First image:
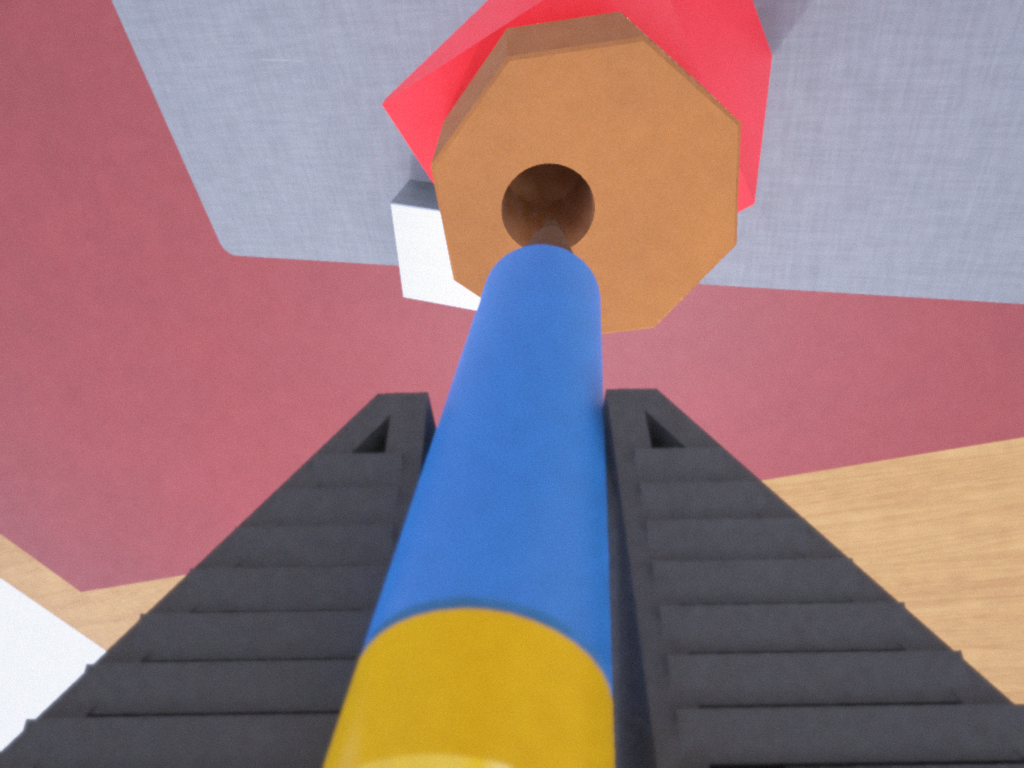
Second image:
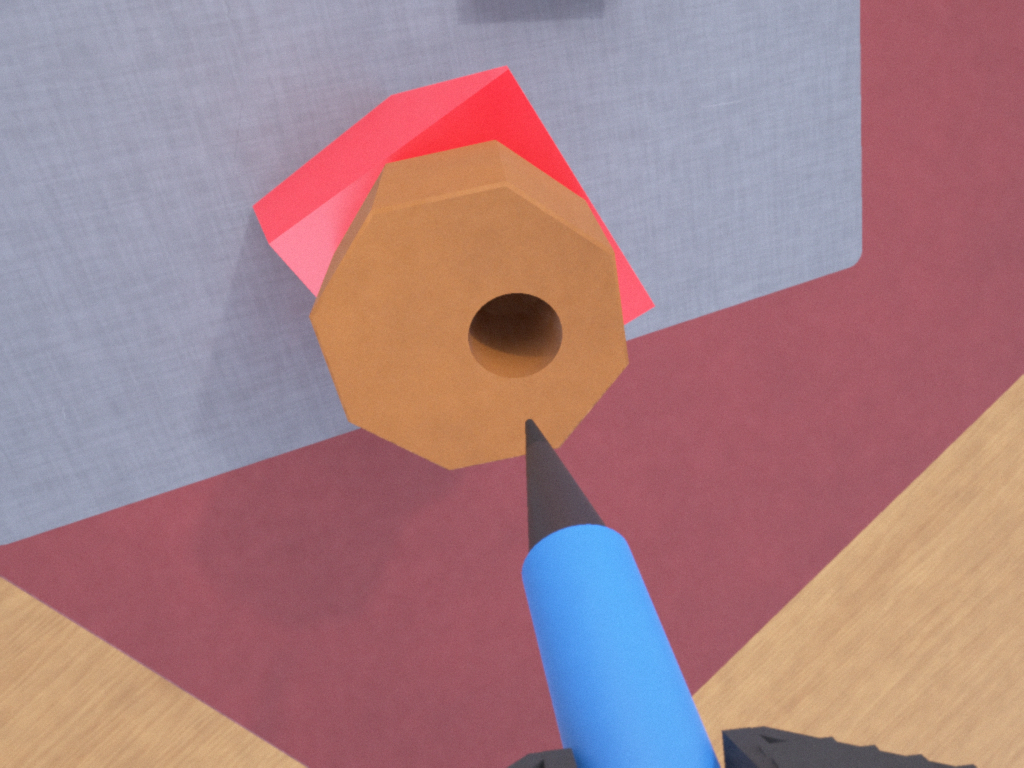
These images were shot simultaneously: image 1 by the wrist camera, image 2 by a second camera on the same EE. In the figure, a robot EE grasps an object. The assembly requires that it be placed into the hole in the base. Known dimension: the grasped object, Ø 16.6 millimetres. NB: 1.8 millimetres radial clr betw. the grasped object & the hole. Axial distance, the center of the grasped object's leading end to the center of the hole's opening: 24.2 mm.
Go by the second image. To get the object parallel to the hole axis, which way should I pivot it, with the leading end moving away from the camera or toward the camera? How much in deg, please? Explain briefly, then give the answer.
If it were straight, the object would be seen about 34° from end-on
It's seen about 38° from end-on
Its rear end leans 38 - 34 = 4° away from the camera, so its leading end points toward the camera
Answer: Away, 4 deg
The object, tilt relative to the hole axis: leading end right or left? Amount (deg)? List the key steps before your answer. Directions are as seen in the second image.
Leading end at (529, 422)
50 mm back along its center line: (601, 642)
If it were straight, that would be at (565, 630)
The difference has a component of 33.8 px right
At about 7.54 px/mm, that's 33.8 / 7.54 = 4.5 mm
Its rear end leans asin(4.5 / 50) = 5° that way, so its leading end points left
Answer: Left, 5 deg
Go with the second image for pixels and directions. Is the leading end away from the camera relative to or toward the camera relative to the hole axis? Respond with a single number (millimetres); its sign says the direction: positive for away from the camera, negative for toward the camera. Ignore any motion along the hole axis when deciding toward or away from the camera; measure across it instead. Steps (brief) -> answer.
The second image: leading end at (529, 422), hole at (515, 336)
The first image: leading end at (552, 223), hole at (548, 210)
Let g be the gap along the axis, d the offset away from the second image's camera, and s the offset to the right in the second image
s ≈ -0.2 mm
In the second image it looks 16.5 mm out along the axis: 0.45 g + 0.89 d = 16.5
In the first image it looks 2.6 mm out along the axis: 0.35 g - 0.94 d - 0.05 s = 2.6
Solving: g = 24.3 mm, d = 6.3 mm
Answer: 6.3
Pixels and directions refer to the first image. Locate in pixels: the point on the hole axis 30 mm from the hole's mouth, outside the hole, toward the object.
(555, 268)
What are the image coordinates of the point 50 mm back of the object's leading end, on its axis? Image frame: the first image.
(534, 344)
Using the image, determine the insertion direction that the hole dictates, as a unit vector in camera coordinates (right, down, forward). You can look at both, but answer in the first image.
[0.00, -0.55, 0.83]
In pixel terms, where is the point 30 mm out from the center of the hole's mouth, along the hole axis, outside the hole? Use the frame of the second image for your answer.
(528, 411)
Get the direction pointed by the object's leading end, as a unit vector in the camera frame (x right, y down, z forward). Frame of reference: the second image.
[-0.17, -0.55, 0.82]
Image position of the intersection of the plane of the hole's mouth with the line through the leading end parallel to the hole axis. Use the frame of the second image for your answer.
(518, 362)
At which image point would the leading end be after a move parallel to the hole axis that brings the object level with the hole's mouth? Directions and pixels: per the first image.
(546, 181)
